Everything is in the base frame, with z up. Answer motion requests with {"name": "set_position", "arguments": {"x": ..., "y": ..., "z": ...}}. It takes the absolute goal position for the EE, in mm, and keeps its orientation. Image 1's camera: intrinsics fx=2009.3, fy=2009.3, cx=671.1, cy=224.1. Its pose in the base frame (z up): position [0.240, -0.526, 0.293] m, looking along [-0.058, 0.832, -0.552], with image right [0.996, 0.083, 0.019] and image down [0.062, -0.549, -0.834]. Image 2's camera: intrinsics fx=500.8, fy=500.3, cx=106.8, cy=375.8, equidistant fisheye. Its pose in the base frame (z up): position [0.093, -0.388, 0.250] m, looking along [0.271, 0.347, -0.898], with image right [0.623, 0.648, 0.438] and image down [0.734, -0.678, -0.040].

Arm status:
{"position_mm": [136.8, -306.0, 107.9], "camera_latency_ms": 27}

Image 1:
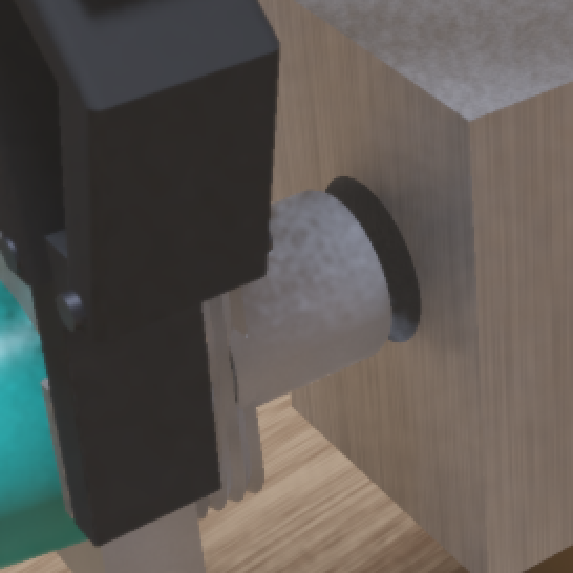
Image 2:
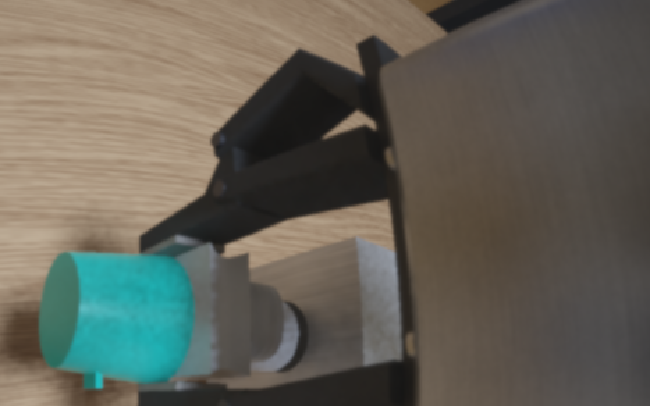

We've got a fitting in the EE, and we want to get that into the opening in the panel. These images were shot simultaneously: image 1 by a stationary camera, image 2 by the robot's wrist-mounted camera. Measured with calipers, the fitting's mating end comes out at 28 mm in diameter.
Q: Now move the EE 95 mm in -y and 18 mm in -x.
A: {"name": "set_position", "arguments": {"x": 118.8, "y": -401.0, "z": 107.9}}
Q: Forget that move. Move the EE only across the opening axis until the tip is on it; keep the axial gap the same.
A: {"name": "set_position", "arguments": {"x": 136.8, "y": -306.0, "z": 107.9}}
